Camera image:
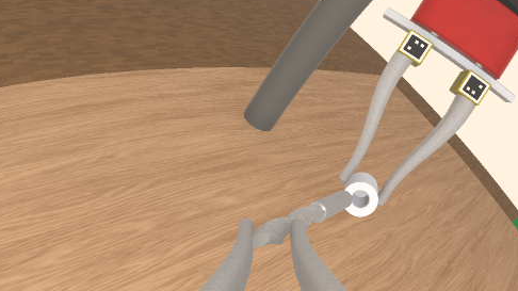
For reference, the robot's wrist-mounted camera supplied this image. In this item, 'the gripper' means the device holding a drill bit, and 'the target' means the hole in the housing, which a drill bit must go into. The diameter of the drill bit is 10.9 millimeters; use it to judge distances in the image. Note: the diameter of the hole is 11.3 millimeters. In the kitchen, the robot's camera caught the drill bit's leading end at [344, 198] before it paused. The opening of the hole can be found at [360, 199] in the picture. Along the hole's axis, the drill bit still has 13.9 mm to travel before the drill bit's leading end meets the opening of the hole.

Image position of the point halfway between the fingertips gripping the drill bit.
[272, 229]
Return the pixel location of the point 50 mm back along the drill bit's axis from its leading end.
[313, 213]
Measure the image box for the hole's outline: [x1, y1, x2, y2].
[351, 191, 368, 208]
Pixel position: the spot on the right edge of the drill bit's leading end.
[350, 200]
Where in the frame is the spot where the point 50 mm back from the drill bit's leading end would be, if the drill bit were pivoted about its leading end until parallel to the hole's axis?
[337, 226]
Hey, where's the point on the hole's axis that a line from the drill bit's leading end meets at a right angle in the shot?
[359, 205]
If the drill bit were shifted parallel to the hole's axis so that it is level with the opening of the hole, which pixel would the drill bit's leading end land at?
[345, 193]
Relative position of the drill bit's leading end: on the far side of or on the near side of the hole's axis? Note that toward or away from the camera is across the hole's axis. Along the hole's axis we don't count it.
near side
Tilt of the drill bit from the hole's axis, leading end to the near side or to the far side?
far side
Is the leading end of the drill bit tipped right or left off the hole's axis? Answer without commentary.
right
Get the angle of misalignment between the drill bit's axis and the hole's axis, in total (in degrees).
15°
